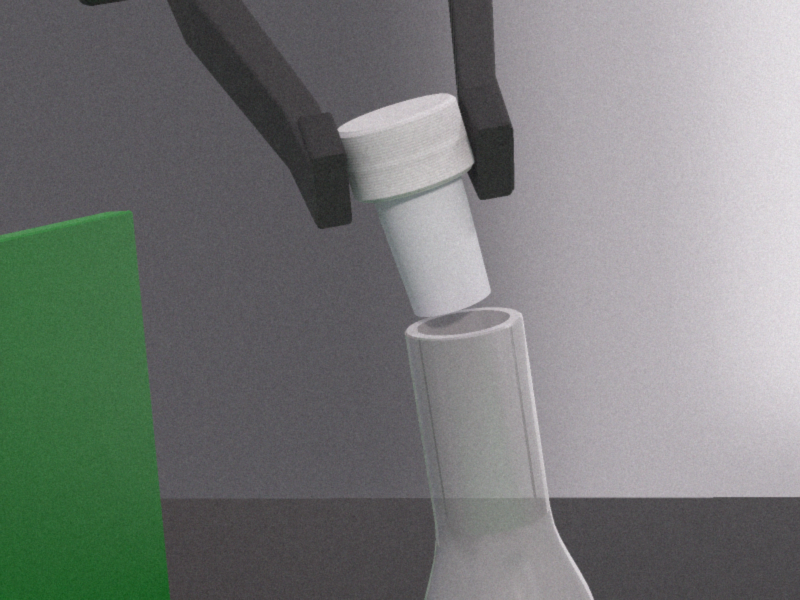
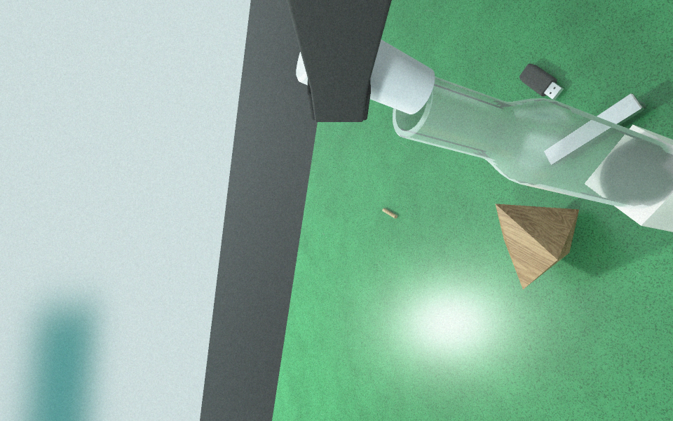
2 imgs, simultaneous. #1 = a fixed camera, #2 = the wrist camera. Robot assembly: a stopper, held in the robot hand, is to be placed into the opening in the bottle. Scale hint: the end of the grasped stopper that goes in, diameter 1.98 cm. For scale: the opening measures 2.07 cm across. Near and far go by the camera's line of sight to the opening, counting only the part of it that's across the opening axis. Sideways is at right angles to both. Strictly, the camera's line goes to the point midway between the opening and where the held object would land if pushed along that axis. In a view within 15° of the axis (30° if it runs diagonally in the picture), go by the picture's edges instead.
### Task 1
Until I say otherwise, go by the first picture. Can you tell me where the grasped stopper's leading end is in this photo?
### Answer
[452, 301]
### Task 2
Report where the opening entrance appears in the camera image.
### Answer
[463, 322]
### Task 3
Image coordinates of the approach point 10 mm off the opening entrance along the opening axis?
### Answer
[456, 278]
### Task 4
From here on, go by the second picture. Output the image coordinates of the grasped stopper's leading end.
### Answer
[419, 91]
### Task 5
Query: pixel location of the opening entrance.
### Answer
[410, 105]
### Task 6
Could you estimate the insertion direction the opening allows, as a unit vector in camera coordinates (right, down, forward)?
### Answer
[0.89, 0.13, 0.44]
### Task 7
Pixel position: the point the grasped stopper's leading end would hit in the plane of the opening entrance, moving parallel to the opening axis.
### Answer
[425, 93]
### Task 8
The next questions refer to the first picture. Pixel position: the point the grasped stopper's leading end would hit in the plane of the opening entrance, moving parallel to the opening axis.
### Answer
[454, 314]
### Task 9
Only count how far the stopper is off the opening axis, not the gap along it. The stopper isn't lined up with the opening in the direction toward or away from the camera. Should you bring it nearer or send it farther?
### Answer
Nearer
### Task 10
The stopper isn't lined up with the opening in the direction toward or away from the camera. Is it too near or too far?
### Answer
Too far
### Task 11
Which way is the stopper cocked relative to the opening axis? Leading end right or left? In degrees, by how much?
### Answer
right, 8°
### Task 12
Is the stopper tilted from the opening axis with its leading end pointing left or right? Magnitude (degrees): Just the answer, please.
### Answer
right, 8°
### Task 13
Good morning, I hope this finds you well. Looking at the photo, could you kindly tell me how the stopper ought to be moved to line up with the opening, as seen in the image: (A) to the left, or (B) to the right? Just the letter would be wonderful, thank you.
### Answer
B
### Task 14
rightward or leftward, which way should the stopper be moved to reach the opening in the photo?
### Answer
rightward
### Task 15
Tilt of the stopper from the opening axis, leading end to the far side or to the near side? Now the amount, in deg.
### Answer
far side, 2°
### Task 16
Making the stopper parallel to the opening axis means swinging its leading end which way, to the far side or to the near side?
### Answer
near side
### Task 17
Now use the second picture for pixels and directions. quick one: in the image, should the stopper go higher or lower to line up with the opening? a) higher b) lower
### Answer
b
